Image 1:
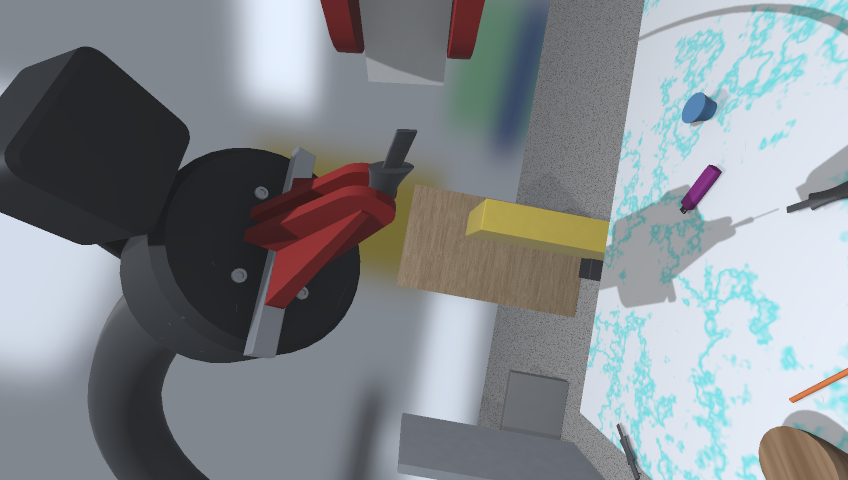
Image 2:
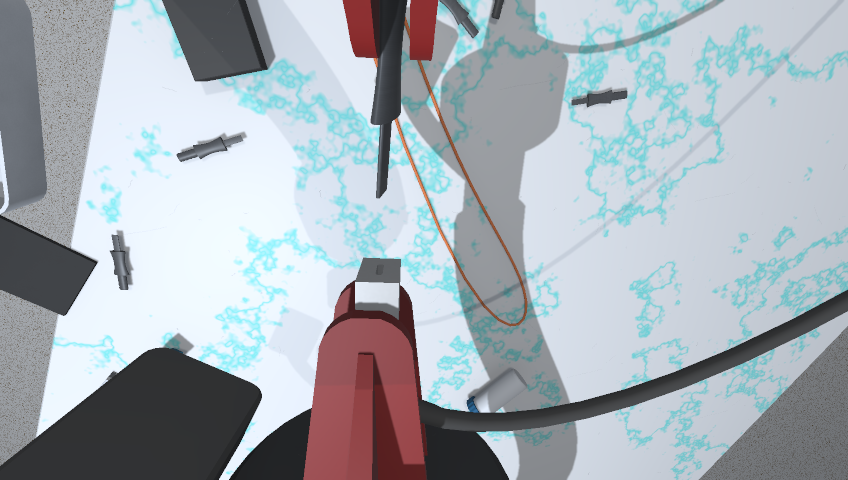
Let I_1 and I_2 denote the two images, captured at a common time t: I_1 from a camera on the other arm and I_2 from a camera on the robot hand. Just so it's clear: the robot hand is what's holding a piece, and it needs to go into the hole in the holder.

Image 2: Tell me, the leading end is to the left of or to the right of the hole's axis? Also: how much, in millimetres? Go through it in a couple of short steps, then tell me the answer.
Leading end at (381, 193), hole at (379, 269)
Gap along the axis ≈ 16.6 mm
Pushed straight in, it lands at (380, 269)
Its miss has a component of 0.5 px to the right
Scale that way ≈ 4.68 px/mm
Offset = 0.5 / 4.68 = 0.1 mm
Final answer: 0.1 mm right
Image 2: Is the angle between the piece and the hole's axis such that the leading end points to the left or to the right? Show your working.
Leading end at (381, 193)
30 mm back along its center line: (392, 19)
If it were straight, that would be at (384, 23)
The difference has a component of 8.2 px to the right
At about 6.16 px/mm, that's 8.2 / 6.16 = 1.3 mm
Its tail end leans asin(1.3 / 30) = 2° that way, so its leading end points to the left
Final answer: Left
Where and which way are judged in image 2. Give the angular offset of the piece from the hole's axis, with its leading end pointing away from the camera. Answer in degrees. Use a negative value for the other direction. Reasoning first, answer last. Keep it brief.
If it were straight, the piece would be seen about 78° from end-on
It's seen about 63° from end-on
Its tail end leans 78 - 63 = 15° nearer to the camera, so its leading end points further from the camera
Final answer: 15
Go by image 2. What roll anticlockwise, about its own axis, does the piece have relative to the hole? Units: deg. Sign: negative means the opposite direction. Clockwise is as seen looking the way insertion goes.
-15
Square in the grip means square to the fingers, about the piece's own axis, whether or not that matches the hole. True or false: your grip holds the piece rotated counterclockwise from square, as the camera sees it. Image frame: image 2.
False
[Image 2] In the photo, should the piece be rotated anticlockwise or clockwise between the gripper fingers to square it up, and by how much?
It should be rotated 15° anticlockwise between the fingers.
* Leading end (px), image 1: (407, 130)
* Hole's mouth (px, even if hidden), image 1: (407, 65)
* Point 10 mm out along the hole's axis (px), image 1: (407, 108)
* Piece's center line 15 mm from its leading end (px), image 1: (392, 166)
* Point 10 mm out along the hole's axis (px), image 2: (380, 224)
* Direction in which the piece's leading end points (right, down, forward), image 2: [-0.12, 0.82, 0.56]
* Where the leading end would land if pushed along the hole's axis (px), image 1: (406, 65)
